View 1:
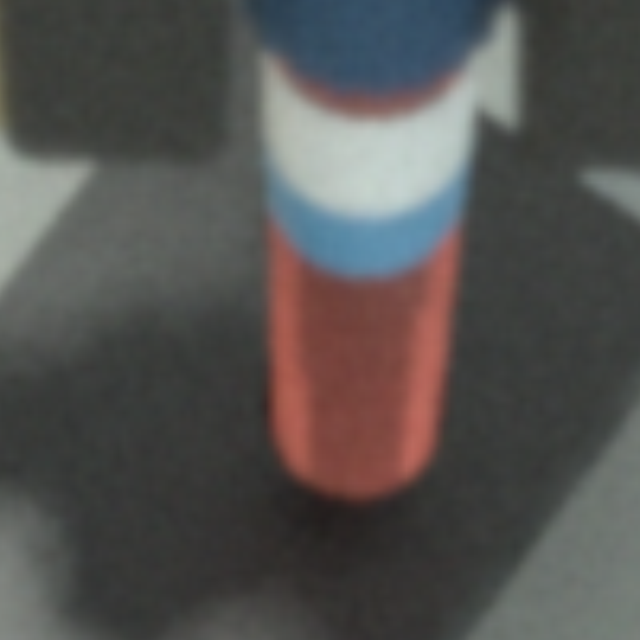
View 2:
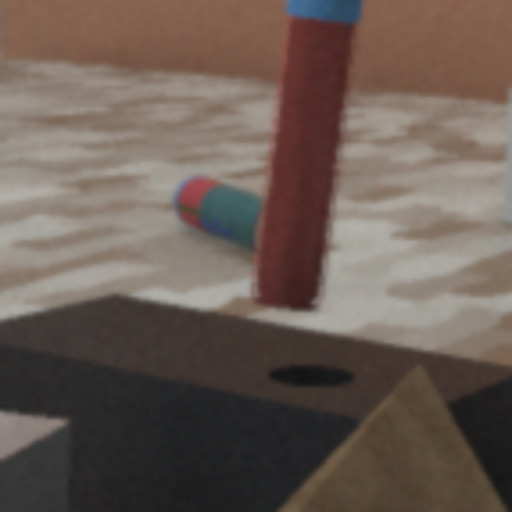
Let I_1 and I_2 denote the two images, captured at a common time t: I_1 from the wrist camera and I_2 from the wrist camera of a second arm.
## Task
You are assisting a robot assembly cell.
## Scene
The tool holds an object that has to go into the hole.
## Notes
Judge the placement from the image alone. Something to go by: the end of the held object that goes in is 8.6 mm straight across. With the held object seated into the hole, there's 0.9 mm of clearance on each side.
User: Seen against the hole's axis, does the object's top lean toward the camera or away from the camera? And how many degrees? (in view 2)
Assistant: 2° away
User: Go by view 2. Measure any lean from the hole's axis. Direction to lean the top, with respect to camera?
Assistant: Toward the camera.
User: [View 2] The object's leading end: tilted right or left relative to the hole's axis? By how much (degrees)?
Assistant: 5° left
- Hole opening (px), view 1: (354, 401)
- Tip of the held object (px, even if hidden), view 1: (355, 424)
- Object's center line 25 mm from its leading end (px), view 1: (362, 254)
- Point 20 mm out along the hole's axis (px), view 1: (371, 306)
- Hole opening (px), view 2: (311, 376)
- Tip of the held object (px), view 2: (285, 304)
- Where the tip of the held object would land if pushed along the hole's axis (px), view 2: (282, 374)
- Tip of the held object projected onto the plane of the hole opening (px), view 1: (349, 459)
